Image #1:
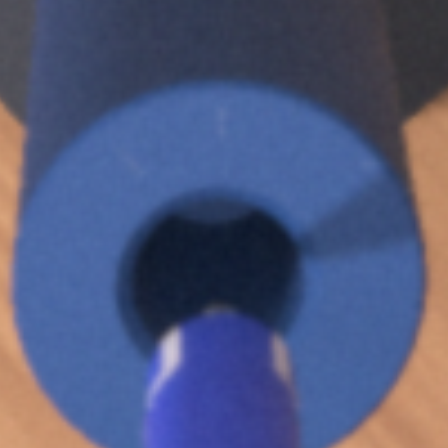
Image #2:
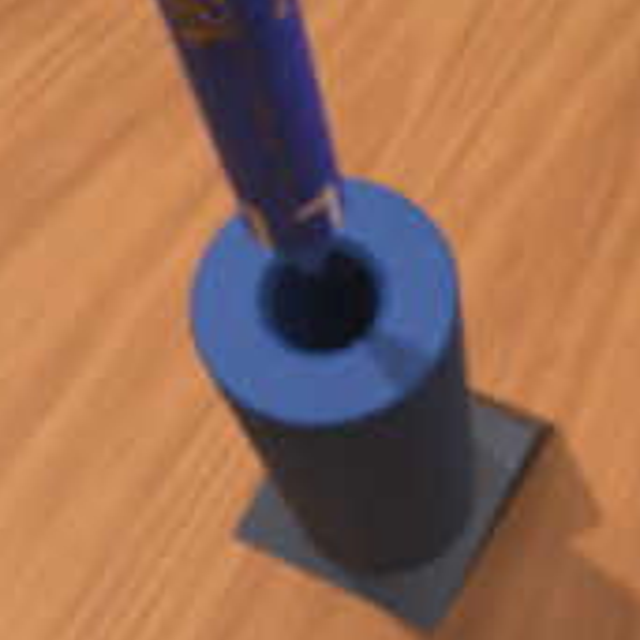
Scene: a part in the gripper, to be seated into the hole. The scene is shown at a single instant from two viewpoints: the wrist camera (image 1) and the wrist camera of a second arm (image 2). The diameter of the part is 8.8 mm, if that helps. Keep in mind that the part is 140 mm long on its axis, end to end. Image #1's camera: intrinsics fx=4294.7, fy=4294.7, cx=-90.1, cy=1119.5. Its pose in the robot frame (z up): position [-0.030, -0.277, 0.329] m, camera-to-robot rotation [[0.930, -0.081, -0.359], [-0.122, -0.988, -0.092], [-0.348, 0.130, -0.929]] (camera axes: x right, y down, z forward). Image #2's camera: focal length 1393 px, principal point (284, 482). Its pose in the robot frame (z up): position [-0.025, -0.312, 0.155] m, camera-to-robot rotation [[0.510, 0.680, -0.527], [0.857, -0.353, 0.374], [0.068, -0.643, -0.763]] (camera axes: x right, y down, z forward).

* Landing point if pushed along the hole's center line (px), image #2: (322, 296)
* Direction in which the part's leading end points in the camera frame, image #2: [0.16, 0.28, 0.95]
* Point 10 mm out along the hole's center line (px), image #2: (307, 251)
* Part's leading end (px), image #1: (219, 307)
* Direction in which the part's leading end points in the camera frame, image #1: [0.05, -0.48, 0.88]
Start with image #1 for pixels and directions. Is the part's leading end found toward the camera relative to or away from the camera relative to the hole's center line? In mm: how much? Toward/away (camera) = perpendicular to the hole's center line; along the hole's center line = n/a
0 mm
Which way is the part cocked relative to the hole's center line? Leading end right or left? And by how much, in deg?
0 deg
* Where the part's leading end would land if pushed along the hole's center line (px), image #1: (218, 287)
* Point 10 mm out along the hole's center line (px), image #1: (220, 339)
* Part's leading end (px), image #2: (316, 279)
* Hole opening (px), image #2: (322, 296)
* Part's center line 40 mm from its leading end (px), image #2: (235, 23)
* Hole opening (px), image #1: (218, 288)
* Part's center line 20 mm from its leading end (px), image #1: (222, 416)
